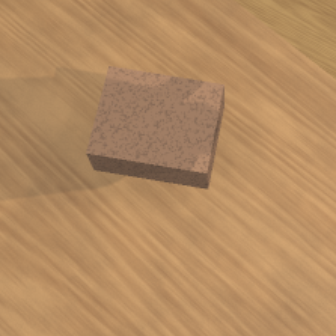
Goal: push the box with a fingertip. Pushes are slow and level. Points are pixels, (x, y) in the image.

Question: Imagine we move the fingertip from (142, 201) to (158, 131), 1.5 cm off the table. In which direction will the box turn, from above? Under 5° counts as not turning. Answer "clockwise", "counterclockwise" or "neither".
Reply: neither
